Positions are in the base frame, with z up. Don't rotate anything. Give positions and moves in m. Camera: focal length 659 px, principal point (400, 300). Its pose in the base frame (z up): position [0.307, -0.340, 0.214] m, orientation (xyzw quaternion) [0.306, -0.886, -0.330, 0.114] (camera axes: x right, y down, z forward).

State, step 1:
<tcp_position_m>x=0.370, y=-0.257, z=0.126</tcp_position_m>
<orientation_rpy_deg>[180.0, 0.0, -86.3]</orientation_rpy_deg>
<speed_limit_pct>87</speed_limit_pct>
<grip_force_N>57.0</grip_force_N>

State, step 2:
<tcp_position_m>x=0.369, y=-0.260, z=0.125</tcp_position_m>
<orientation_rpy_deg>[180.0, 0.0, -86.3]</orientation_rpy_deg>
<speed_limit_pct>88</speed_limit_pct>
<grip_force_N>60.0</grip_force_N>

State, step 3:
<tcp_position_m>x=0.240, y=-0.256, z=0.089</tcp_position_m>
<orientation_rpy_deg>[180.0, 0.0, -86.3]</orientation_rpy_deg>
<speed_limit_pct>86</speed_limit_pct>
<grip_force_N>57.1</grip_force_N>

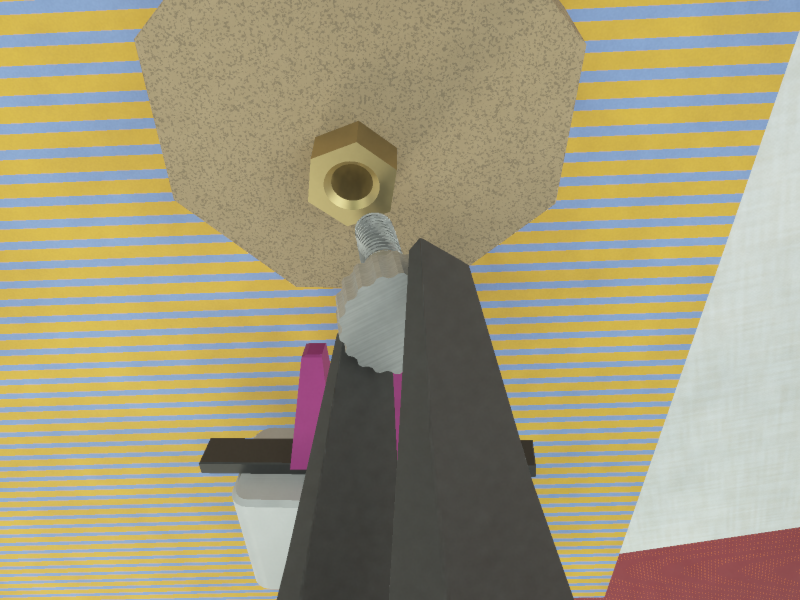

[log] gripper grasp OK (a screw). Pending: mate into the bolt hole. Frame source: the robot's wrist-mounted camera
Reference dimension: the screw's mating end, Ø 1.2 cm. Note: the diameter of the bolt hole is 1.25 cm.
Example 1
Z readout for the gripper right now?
0.089 m

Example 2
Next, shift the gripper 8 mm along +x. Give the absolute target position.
x=0.248, y=-0.256, z=0.089
